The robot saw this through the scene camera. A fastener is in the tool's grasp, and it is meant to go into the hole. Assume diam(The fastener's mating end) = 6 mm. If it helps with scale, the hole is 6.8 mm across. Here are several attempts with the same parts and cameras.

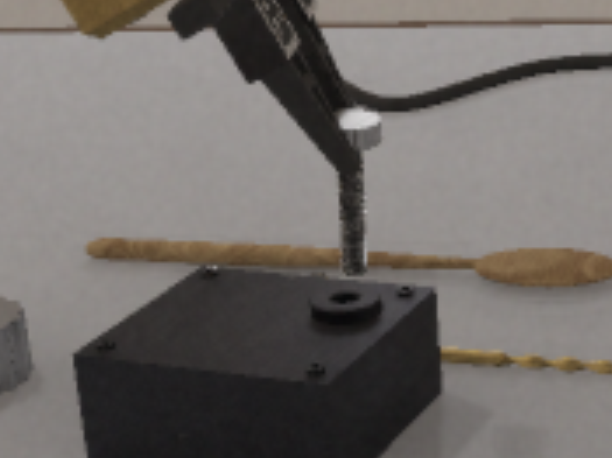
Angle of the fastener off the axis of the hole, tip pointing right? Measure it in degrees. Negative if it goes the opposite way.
-2.2
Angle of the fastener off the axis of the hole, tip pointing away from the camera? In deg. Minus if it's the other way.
+2.0
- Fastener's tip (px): (354, 272)
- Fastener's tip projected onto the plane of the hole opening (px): (357, 310)

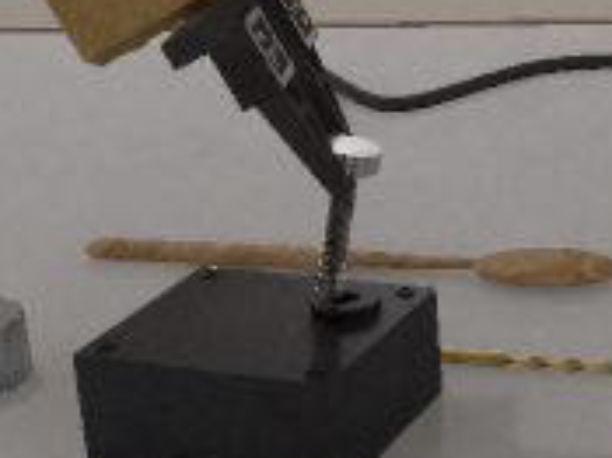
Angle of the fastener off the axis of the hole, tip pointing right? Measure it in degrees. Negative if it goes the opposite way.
-12.4
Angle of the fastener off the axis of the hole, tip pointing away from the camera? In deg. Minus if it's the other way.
+2.2
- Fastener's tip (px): (328, 292)
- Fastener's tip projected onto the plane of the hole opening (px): (329, 298)

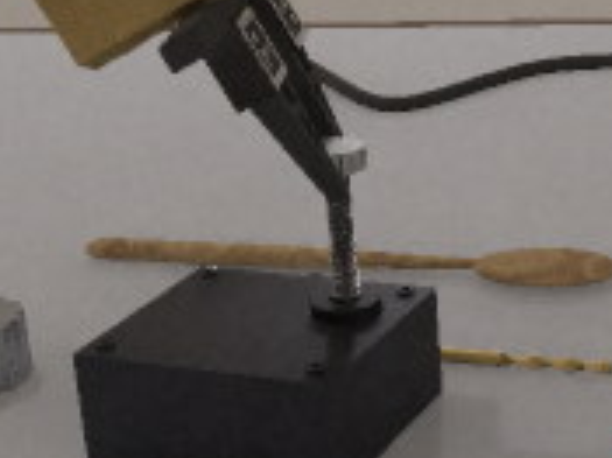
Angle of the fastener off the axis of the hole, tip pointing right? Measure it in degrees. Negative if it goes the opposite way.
+0.1
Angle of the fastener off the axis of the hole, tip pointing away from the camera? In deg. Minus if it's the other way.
-0.2
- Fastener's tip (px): (346, 295)
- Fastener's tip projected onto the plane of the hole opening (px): (346, 297)

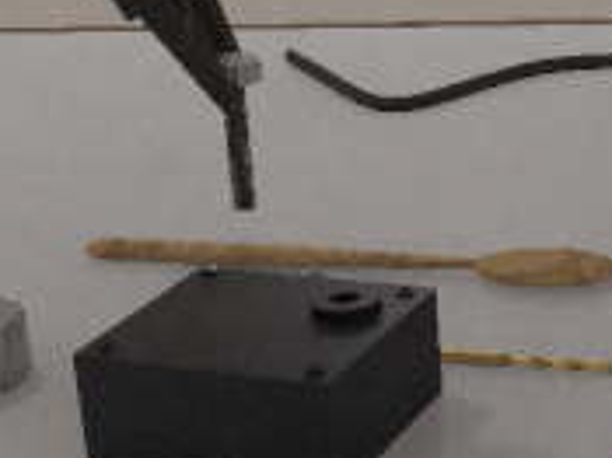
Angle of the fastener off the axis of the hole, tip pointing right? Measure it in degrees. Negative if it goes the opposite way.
0.0
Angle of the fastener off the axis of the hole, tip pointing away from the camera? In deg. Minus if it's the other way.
0.0
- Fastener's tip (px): (245, 207)
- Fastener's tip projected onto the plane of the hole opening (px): (252, 279)

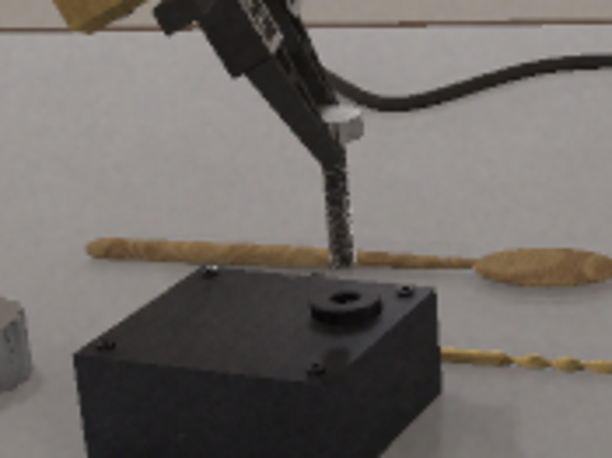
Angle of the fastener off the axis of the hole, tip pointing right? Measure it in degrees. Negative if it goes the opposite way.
0.0
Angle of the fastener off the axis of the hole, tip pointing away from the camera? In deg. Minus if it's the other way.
0.0
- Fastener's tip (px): (342, 265)
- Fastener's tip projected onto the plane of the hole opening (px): (345, 297)

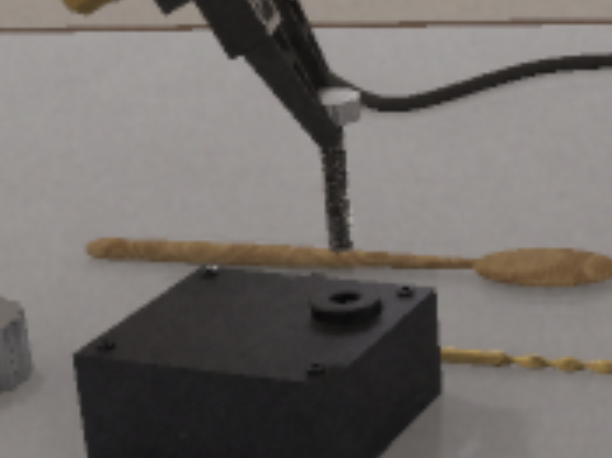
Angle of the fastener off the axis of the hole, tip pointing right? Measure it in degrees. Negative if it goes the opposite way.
0.0
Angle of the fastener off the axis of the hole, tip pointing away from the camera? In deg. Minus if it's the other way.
0.0
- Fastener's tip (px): (341, 248)
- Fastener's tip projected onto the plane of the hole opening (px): (345, 297)

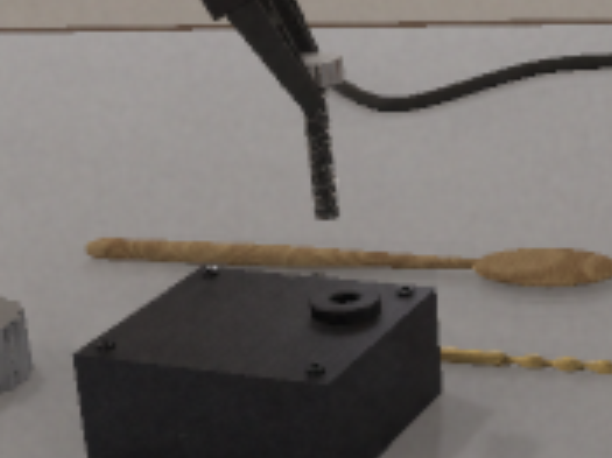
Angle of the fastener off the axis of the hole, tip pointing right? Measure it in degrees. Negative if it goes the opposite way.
+1.5
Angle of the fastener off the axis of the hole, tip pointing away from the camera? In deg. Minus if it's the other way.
-3.2
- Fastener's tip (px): (327, 217)
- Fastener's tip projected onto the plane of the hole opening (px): (335, 308)

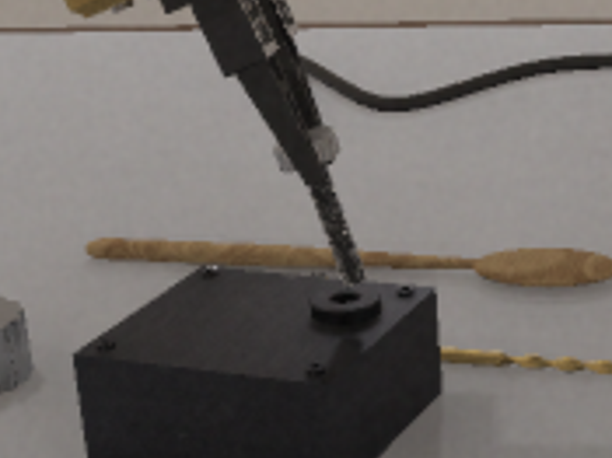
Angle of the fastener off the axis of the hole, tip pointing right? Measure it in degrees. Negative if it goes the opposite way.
+14.5
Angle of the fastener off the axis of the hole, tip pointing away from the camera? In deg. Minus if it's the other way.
-1.7
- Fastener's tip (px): (355, 282)
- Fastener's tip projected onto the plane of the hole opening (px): (357, 300)
